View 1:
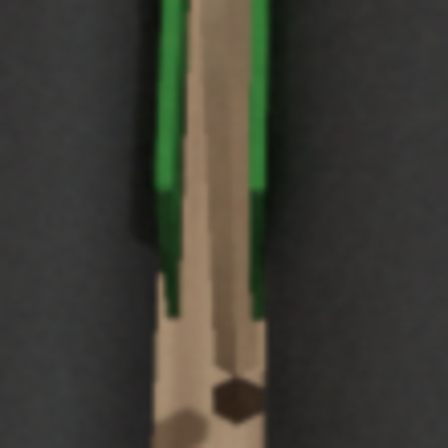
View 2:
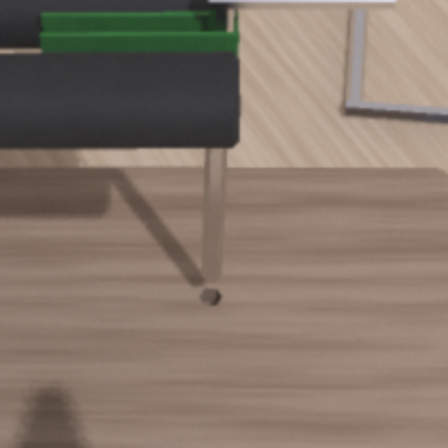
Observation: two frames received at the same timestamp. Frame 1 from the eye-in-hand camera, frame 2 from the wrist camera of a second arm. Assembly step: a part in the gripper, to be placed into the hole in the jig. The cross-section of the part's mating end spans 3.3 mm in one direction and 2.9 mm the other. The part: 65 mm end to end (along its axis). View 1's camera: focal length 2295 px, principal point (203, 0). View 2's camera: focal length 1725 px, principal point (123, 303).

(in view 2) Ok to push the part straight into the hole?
Yes. It's lined up and straight, so slide it straight in.
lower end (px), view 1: (237, 356)
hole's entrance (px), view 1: (237, 400)
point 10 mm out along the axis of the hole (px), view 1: (235, 326)
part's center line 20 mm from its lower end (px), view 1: (232, 189)
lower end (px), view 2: (211, 275)
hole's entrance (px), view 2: (210, 296)
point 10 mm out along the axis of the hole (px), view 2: (212, 261)
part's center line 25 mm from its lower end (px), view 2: (215, 178)
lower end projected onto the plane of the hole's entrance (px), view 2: (210, 297)
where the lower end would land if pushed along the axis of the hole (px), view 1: (238, 400)
